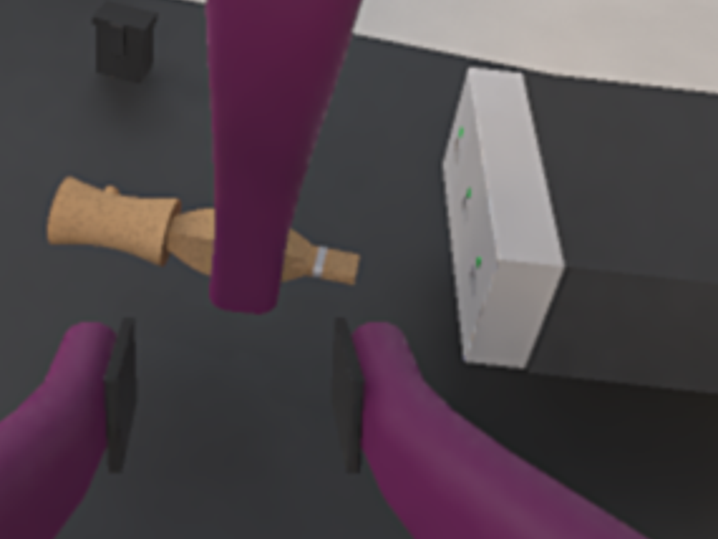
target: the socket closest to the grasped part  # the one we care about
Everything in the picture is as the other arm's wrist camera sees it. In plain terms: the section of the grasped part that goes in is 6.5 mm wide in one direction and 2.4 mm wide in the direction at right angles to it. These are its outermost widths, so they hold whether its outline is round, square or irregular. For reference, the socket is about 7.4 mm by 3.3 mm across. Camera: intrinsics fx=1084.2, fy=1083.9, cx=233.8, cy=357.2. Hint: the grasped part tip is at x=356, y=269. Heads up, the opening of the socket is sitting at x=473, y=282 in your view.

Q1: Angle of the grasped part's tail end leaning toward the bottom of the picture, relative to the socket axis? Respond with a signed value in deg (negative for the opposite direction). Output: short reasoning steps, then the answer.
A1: Leading end at x=356, y=269
50 mm back along its center line: x=77, y=213
If it were straight, that would be at x=67, y=237
The difference has a component of 24.6 px toward the top of the picture
At about 5.78 px/mm, that's 24.6 / 5.78 = 4.3 mm
Its tail end leans asin(4.3 / 50) = 5° that way, so its leading end points toward the bottom of the picture
Final answer: -5
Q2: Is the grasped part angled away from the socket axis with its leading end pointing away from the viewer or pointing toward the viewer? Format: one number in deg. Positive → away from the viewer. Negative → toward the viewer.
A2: -6
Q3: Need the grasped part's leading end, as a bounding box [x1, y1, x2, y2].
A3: [353, 255, 359, 284]
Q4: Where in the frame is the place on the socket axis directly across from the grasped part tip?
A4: x=356, y=269
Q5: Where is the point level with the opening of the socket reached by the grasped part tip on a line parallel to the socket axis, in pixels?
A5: x=473, y=283
